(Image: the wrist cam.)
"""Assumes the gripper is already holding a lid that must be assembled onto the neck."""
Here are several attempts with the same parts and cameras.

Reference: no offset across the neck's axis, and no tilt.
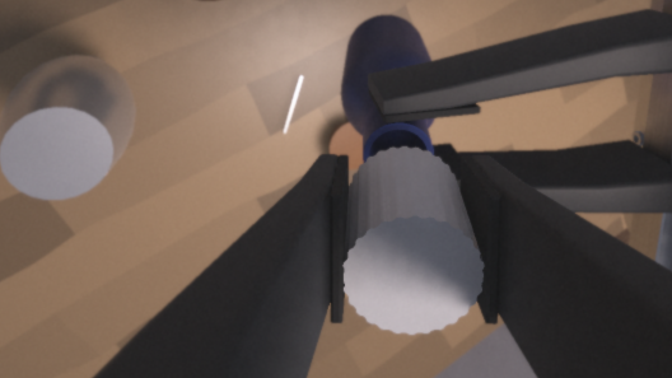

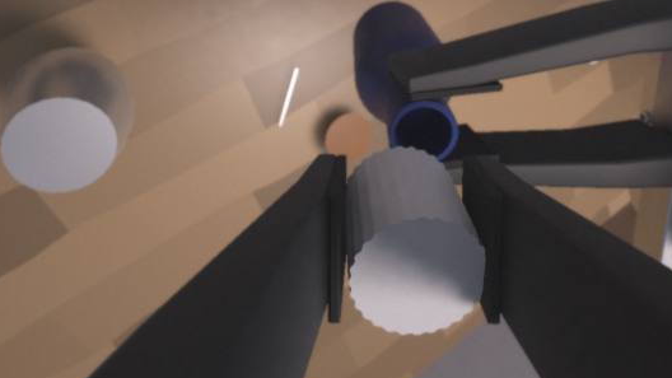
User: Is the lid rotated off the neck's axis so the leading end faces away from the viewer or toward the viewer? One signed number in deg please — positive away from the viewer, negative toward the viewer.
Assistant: -1
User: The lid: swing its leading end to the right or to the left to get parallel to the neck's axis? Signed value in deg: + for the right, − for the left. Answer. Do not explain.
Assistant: 2
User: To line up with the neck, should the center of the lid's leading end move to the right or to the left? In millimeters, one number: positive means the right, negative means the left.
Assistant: 9.1
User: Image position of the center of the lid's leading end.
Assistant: (398, 196)

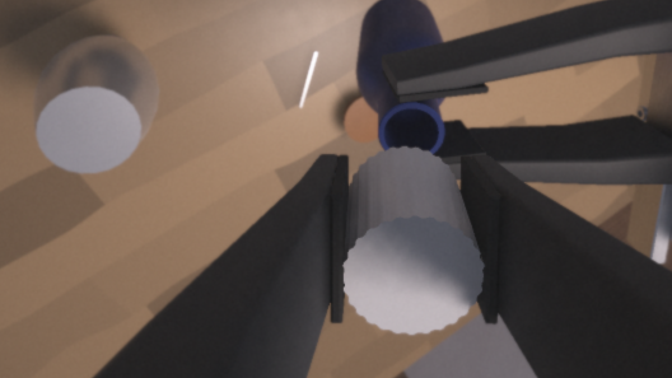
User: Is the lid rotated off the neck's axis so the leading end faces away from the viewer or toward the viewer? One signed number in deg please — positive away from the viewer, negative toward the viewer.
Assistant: 3
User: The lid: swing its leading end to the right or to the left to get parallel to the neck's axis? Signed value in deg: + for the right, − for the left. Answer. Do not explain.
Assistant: 2
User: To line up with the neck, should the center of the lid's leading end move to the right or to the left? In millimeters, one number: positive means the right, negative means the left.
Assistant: 3.3
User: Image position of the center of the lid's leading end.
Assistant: (403, 196)
